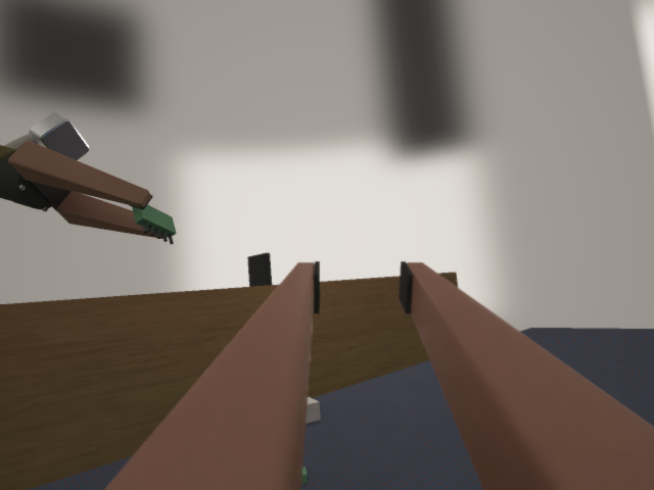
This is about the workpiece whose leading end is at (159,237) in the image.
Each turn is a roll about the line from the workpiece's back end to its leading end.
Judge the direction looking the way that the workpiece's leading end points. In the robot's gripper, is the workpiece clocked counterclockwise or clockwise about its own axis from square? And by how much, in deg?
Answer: 23° clockwise
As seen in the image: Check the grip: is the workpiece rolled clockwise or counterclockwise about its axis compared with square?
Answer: Counterclockwise
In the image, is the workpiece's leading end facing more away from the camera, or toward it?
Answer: Toward
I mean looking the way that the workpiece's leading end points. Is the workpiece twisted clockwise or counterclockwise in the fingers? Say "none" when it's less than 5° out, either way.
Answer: Clockwise
